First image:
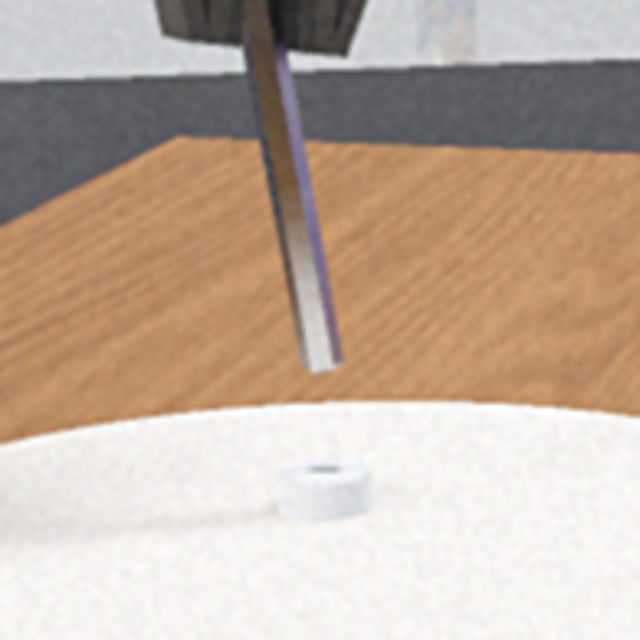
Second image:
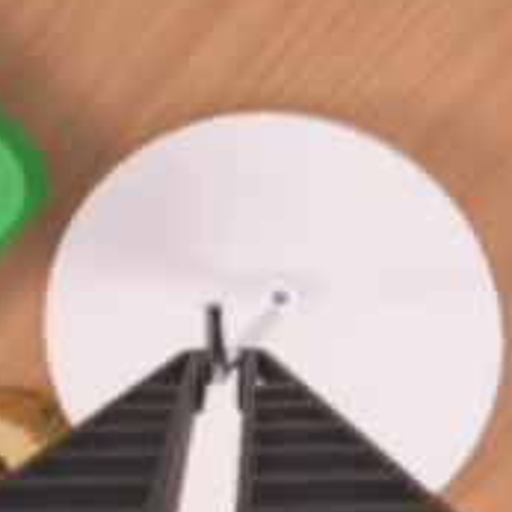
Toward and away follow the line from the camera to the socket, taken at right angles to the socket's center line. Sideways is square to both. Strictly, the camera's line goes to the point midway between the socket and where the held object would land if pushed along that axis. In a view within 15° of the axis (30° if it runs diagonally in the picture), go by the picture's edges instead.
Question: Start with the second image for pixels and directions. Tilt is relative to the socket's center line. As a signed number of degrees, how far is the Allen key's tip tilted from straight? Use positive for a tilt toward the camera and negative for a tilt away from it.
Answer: +4°
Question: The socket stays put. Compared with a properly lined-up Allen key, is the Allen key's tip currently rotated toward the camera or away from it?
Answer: The tip is rotated 4° toward the camera.
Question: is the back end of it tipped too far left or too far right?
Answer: left
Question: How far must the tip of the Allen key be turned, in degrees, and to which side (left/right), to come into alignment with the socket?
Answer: 7 degrees, left
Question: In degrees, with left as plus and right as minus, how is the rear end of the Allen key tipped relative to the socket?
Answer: +7°
